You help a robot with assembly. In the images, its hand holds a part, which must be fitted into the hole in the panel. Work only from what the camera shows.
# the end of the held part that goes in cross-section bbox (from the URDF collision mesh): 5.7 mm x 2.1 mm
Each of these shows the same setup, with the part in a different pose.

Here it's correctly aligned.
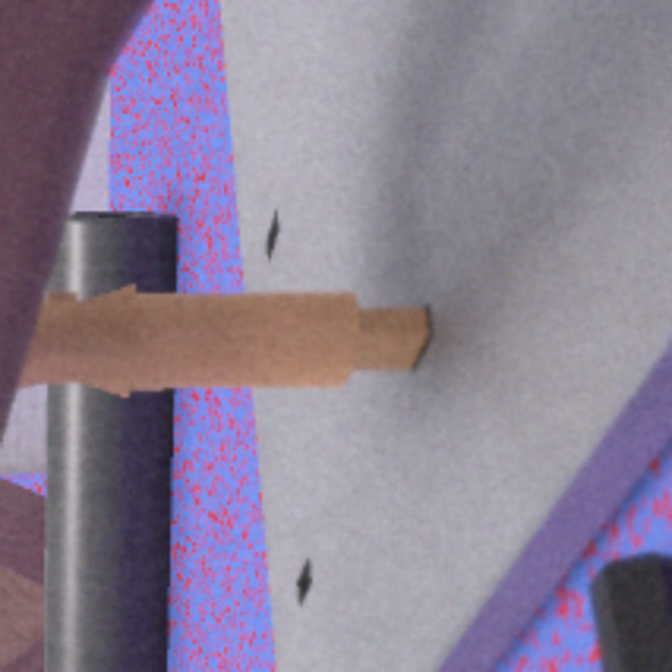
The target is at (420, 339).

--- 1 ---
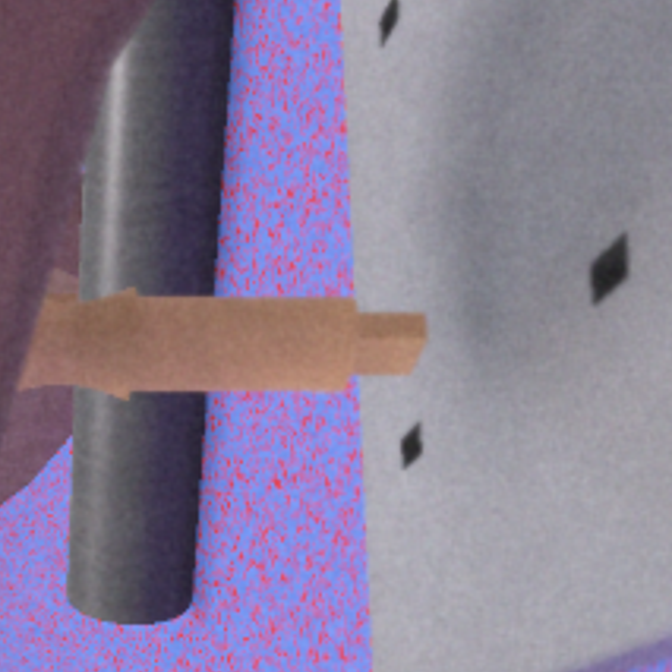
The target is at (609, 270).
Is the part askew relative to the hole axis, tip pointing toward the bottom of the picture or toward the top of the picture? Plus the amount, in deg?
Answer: 0°

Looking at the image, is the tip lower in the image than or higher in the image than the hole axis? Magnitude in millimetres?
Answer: 5 mm lower

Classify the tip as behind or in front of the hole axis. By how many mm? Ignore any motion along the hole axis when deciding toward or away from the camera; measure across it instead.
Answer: 24 mm behind
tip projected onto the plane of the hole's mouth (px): (486, 344)
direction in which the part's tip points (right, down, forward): [1.00, 0.00, -0.01]

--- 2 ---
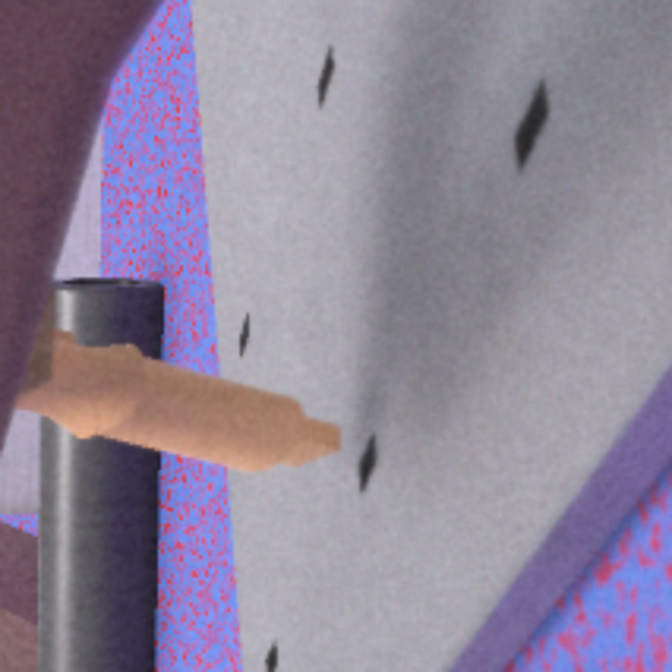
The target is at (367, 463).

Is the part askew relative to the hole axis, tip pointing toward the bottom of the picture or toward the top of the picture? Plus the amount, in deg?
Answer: 12° down

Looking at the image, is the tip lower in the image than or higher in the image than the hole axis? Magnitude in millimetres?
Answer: 1 mm higher

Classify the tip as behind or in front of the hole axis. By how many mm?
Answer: 1 mm behind
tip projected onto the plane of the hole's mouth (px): (364, 446)
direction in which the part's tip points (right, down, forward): [0.88, 0.18, 0.44]

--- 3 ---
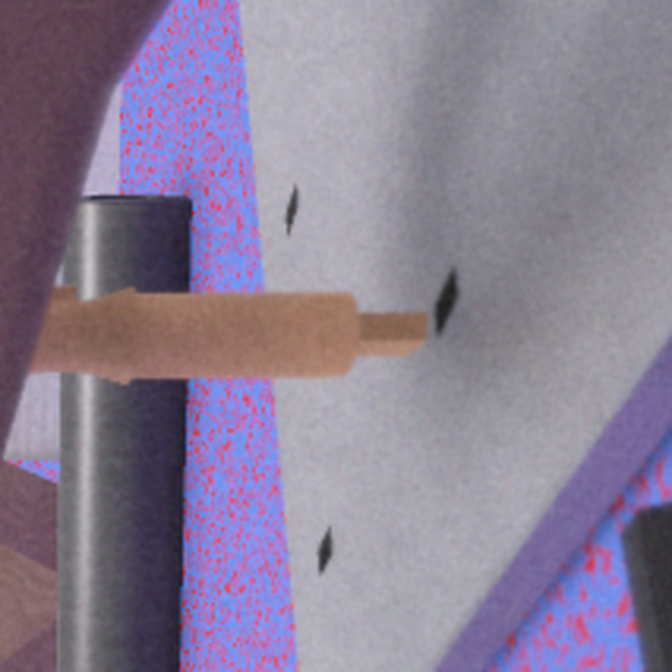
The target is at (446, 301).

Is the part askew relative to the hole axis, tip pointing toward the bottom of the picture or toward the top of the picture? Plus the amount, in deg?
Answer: 0°

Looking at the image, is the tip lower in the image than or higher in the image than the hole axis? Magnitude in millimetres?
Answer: 2 mm lower

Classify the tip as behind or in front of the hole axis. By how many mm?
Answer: 1 mm in front
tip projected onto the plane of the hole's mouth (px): (450, 334)
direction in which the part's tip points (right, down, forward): [1.00, -0.01, -0.02]

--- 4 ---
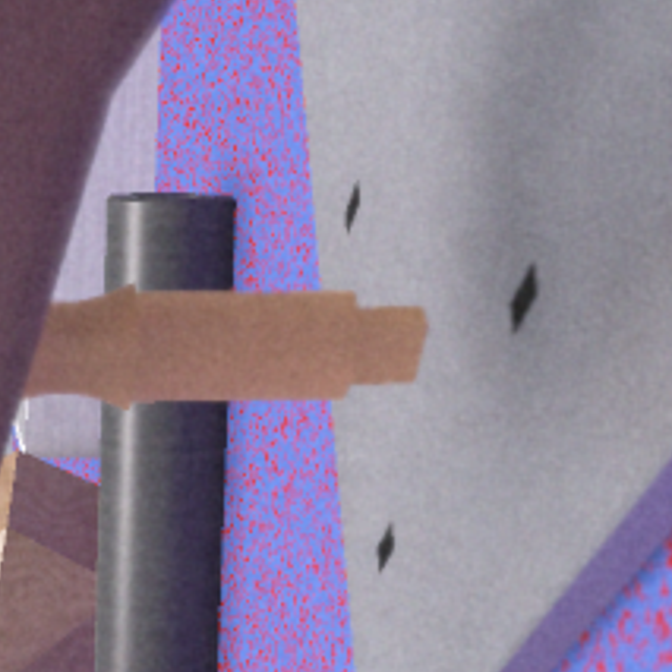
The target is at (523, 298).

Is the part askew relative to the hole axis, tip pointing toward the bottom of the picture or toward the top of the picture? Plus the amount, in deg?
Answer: 1° up

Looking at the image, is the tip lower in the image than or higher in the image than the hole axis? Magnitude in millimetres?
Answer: 3 mm lower

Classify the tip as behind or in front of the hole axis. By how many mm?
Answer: 3 mm in front
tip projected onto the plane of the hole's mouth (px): (532, 345)
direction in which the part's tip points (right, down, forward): [1.00, -0.01, -0.01]

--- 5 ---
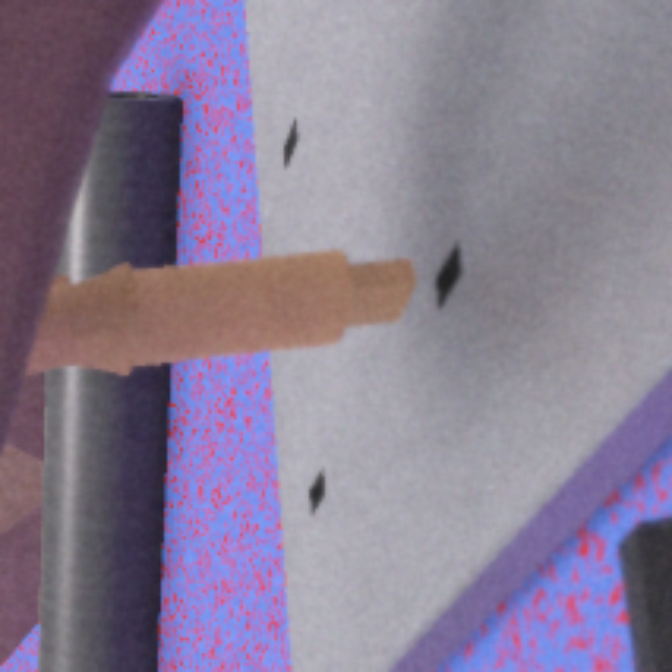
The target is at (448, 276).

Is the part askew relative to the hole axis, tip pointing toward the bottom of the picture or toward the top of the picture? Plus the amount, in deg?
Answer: 6° up

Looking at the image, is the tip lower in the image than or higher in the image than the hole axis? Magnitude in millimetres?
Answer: 1 mm lower

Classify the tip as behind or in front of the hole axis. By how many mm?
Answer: 1 mm in front
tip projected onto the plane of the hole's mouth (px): (450, 290)
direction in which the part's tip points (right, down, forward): [0.99, -0.11, 0.06]

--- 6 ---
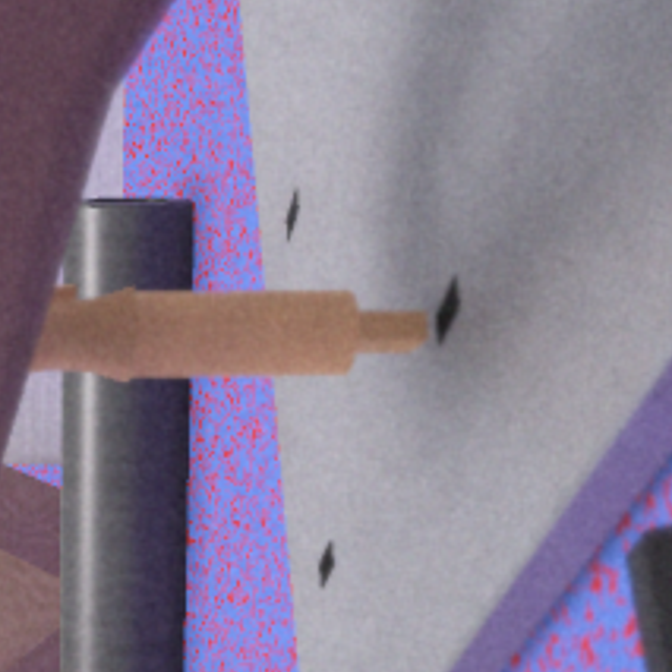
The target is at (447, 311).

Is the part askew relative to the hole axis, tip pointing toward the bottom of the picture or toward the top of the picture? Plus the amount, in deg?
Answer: 0°

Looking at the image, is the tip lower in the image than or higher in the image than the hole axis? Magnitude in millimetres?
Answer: 1 mm lower

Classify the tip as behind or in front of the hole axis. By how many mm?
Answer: 3 mm behind
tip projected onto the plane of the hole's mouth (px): (436, 331)
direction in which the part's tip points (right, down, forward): [1.00, -0.01, -0.03]

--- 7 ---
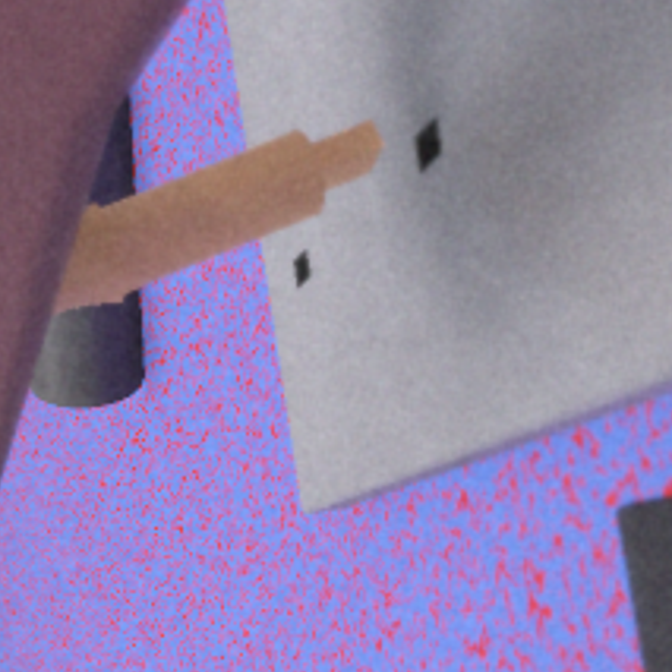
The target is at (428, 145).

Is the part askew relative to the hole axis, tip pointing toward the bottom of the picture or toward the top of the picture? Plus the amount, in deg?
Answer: 14° up

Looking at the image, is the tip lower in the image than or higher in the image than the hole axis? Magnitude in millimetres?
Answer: 1 mm higher

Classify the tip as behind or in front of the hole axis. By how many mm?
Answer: 1 mm in front
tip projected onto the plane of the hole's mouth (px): (433, 137)
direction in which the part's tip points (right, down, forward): [0.93, -0.38, 0.01]
